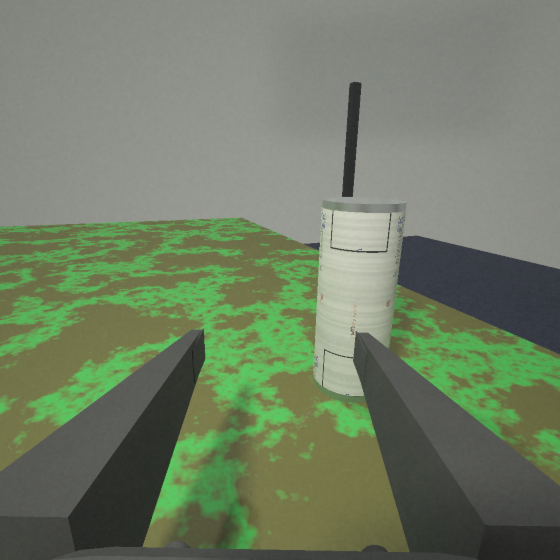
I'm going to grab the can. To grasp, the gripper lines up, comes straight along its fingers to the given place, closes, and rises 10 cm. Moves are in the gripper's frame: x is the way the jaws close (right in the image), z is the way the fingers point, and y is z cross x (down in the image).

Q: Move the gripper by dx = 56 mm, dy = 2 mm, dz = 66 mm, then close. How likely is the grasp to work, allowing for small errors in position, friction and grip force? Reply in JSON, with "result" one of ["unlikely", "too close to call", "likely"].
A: {"result": "likely"}
